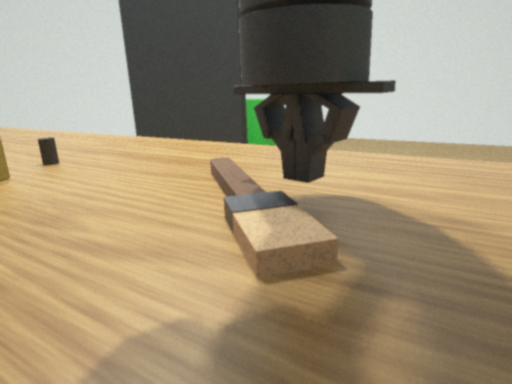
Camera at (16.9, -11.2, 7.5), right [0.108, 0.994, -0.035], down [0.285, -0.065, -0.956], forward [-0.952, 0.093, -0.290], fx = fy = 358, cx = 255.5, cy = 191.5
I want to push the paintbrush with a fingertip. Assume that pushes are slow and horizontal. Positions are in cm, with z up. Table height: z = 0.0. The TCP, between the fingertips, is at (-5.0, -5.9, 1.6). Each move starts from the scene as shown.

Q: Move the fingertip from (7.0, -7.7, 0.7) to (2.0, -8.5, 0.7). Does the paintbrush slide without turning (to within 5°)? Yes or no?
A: Yes

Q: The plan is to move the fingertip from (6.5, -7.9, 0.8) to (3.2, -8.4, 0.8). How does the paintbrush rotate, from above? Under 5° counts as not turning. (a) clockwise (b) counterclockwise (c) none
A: c

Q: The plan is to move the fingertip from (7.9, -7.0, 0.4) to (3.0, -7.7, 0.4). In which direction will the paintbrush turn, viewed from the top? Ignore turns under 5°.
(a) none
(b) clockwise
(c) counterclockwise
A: a
